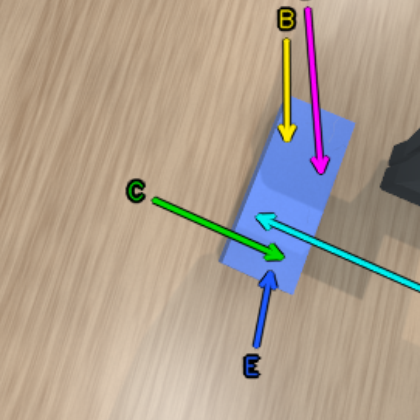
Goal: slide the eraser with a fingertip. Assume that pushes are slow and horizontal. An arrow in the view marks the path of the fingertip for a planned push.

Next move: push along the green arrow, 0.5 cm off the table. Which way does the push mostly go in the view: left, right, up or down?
right

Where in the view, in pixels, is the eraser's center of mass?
(286, 192)

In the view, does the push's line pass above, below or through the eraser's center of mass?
Below it

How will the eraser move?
It slides, and turns counterclockwise by about 45° (seen from above).
